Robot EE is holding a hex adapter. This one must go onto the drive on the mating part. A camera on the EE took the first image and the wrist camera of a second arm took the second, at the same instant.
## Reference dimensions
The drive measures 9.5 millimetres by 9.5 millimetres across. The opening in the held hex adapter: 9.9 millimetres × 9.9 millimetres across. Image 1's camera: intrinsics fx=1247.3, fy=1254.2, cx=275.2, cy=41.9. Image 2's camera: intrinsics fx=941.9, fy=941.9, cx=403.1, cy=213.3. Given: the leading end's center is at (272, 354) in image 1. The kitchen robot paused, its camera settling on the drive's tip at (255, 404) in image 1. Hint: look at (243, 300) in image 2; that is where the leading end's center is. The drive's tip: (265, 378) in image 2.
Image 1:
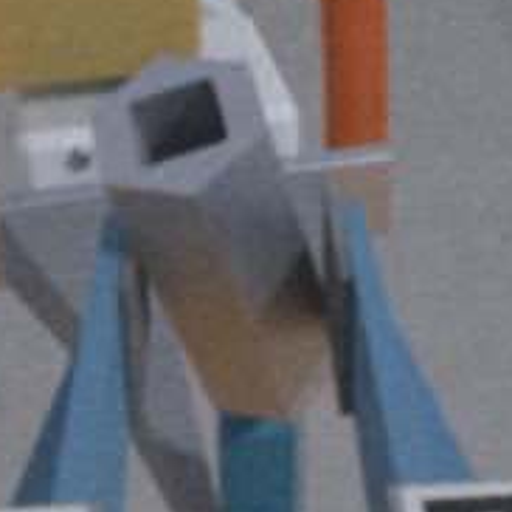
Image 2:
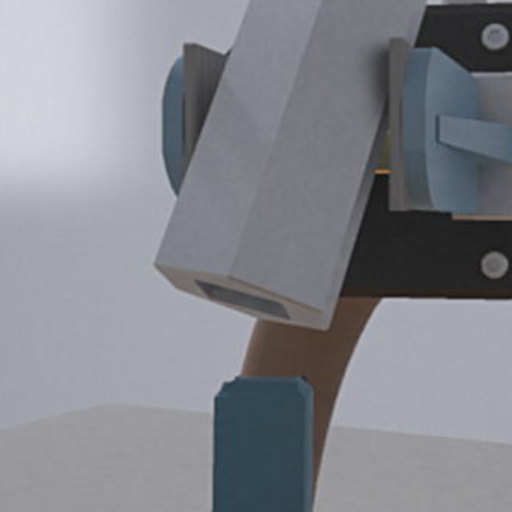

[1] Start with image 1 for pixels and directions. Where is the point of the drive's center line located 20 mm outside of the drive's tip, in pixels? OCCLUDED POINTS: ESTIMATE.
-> (253, 290)
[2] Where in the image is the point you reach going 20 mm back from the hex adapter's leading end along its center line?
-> (237, 270)
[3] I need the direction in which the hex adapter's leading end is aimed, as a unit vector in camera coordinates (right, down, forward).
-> [0.21, 0.69, 0.69]
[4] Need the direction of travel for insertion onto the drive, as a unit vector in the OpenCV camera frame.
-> [0.00, 0.87, 0.50]
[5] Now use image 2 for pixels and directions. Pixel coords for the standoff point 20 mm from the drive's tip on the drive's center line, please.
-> (267, 194)
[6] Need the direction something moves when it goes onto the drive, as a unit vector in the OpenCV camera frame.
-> [0.00, 1.00, -0.08]
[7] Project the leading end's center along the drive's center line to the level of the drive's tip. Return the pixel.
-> (242, 378)
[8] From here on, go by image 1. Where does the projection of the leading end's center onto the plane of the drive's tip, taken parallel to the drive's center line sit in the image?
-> (272, 401)
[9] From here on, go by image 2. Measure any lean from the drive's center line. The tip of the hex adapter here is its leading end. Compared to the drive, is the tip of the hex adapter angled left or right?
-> Left.
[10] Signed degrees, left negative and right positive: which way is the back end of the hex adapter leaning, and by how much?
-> +17°
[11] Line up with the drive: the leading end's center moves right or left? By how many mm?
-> 2 mm right
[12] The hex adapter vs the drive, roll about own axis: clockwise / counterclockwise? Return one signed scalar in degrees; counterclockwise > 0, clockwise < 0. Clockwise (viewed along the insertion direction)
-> -1
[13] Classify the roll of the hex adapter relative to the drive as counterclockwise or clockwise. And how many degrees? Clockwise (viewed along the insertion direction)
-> 1° clockwise
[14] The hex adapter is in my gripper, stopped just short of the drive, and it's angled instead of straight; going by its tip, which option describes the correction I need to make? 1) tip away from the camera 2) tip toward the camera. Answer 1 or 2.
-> 1
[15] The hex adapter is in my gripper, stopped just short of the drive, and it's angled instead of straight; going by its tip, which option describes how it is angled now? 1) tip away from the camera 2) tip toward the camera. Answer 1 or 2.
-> 2
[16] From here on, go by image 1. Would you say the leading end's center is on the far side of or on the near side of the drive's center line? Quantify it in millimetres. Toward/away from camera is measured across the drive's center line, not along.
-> 1 mm to the far side
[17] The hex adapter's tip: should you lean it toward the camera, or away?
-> toward
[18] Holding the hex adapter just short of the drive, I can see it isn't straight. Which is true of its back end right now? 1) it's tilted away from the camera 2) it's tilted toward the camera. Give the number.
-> 2
